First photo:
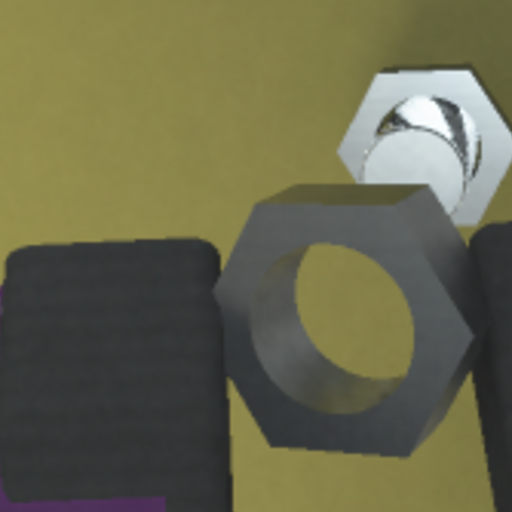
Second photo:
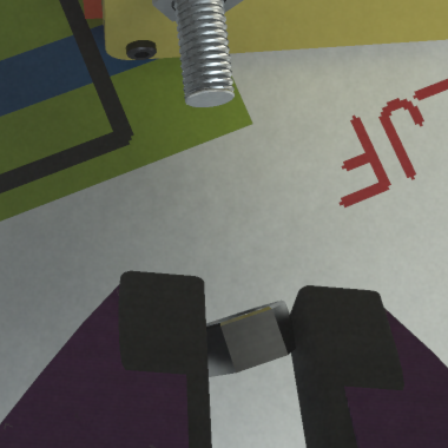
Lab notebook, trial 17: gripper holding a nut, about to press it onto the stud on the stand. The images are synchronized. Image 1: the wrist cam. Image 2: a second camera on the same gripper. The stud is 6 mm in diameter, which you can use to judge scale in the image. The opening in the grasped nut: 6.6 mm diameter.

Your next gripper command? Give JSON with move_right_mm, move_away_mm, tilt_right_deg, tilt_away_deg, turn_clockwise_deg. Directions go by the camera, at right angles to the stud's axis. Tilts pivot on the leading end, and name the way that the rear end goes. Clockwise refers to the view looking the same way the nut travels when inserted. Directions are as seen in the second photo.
{"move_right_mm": -0.3, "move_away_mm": 1.2, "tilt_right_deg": -13, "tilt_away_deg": -2, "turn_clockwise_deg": 0}
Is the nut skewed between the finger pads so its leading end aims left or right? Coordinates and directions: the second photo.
left
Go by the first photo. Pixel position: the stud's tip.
[413, 178]
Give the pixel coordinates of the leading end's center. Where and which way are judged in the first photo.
[371, 299]
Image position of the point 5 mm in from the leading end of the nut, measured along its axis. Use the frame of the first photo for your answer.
[331, 328]
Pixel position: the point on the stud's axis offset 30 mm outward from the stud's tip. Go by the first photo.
[358, 297]
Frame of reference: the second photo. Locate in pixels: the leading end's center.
[236, 315]
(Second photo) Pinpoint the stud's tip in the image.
[209, 99]
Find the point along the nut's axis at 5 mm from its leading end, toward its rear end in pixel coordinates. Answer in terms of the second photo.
[252, 360]
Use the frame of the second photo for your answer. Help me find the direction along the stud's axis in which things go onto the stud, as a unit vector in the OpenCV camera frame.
[-0.09, -0.98, 0.16]
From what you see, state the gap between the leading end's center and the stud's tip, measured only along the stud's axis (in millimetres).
25 mm
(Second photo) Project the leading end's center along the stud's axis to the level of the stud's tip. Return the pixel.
[211, 96]
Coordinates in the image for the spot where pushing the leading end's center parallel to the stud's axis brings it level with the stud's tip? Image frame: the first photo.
[413, 201]
